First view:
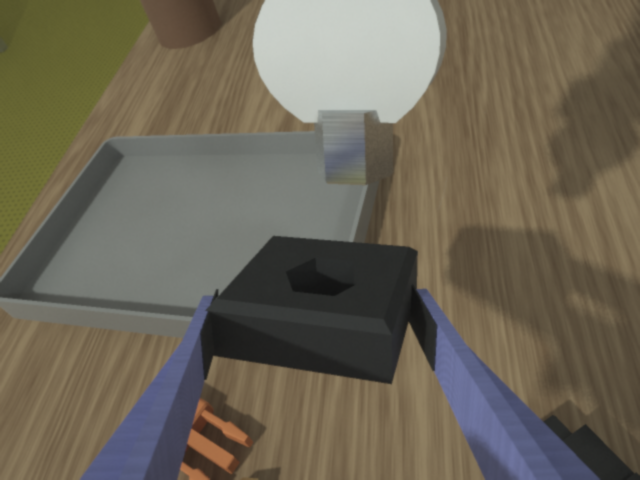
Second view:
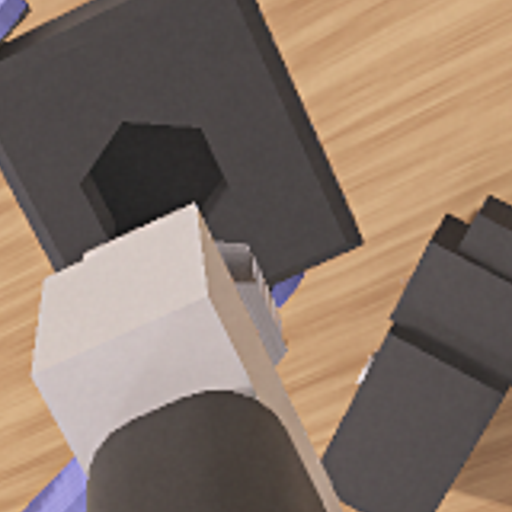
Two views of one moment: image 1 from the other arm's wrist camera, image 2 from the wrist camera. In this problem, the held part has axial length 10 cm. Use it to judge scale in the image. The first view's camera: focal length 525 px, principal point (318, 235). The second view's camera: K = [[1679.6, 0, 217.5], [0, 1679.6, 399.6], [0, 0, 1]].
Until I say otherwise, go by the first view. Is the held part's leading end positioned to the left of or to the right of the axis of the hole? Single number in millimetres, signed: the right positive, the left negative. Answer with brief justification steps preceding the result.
Leading end at (354, 174), hole at (324, 275)
Gap along the axis ≈ 27.4 mm
Pushed straight in, it lands at (357, 274)
Its miss has a component of 33.0 px to the right
Scale that way ≈ 3.8 px/mm
Offset = 33.0 / 3.8 = 8.7 mm
=> 8.7

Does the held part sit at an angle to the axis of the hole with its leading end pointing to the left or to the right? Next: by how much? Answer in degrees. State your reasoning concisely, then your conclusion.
Leading end at (354, 174)
30 mm back along its center line: (349, 42)
If it were straight, that would be at (350, 42)
The difference has a component of 0.7 px to the left
At about 4.6 px/mm, that's 0.7 / 4.6 = 0.2 mm
Its tail end leans asin(0.2 / 30) = 0° that way
=> 0 deg

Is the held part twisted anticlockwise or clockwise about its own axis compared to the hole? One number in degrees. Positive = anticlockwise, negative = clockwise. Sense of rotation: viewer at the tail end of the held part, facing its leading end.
0

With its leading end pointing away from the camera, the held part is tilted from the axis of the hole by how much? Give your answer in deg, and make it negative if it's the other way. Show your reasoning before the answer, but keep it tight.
If it were straight, the held part would be seen about 72° from end-on
It's seen about 73° from end-on
Its tail end leans 73 - 72 = 1° further from the camera, so its leading end points nearer to the camera
=> -1
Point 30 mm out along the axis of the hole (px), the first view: (317, 165)
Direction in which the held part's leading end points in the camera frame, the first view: [0.06, 0.91, 0.40]
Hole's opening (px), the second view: (156, 190)
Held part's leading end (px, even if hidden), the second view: (204, 299)
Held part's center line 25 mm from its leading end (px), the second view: (213, 372)
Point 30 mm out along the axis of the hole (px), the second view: (159, 258)
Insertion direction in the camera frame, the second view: [-0.04, -0.40, 0.91]
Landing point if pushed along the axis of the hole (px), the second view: (197, 233)
